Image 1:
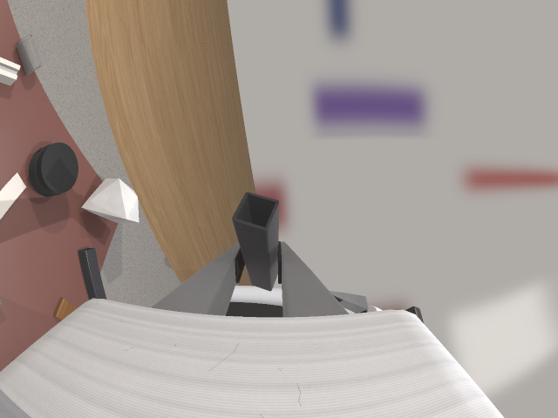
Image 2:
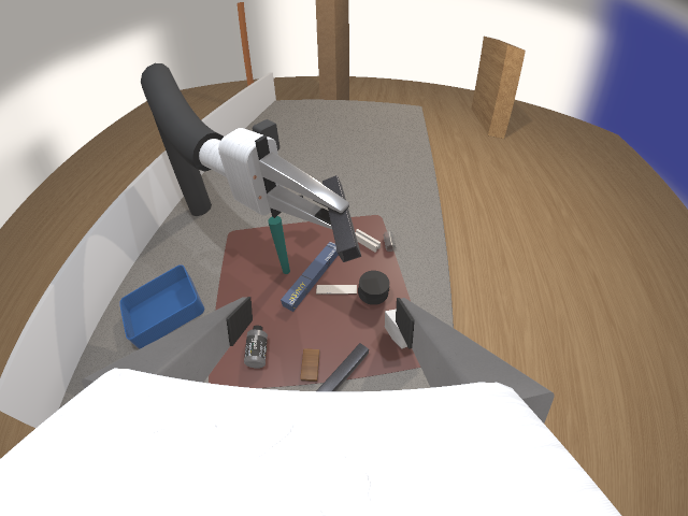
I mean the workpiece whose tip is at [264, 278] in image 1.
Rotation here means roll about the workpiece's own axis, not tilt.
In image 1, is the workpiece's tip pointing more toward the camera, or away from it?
away
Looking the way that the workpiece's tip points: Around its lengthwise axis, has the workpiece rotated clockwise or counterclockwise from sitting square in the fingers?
clockwise
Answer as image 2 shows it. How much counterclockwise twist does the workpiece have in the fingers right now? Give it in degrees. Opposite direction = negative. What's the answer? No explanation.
19
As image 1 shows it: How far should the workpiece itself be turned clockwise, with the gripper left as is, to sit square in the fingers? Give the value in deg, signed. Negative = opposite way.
-19
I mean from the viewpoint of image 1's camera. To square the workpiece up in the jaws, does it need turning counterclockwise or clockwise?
counterclockwise
